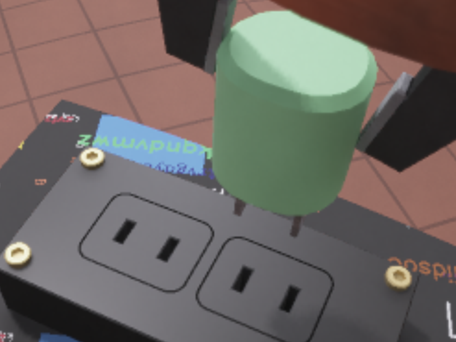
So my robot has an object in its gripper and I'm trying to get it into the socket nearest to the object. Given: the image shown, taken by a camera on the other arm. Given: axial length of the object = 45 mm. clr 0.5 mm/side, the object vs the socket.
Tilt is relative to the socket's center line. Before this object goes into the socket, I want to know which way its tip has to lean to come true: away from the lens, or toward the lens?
Toward the lens
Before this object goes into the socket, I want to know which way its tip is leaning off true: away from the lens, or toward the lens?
Away from the lens
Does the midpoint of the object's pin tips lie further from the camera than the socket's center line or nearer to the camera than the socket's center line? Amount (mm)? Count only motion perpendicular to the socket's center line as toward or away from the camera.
0.4 mm further
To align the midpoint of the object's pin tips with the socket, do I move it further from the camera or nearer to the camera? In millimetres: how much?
0.4 mm nearer
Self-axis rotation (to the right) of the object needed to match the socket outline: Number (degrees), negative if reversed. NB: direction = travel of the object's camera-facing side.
-1
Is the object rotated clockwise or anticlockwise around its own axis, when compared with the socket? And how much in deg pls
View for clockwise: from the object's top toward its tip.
1 deg anticlockwise
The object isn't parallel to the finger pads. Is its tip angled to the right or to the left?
Right
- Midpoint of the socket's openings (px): (266, 288)
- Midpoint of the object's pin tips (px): (269, 216)
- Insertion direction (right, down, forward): [-0.04, 0.49, 0.87]
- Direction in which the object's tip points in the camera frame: [-0.02, 0.45, 0.89]
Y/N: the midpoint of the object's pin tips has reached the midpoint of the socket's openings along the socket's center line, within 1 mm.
No
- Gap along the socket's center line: 27.0 mm
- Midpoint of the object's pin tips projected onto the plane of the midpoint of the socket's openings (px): (255, 285)
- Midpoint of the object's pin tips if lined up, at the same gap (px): (282, 220)
